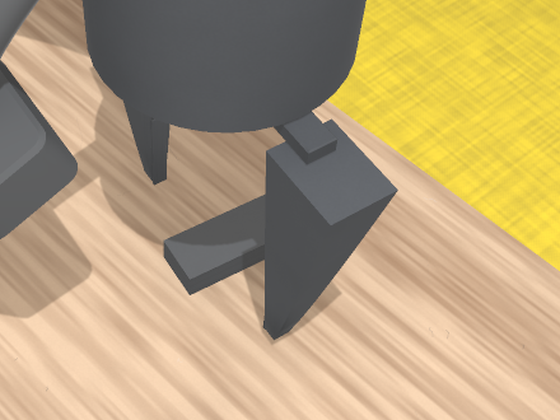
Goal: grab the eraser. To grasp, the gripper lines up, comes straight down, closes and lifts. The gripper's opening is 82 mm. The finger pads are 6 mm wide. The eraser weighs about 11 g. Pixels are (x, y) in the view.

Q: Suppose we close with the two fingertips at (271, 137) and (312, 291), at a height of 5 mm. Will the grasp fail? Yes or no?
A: Yes
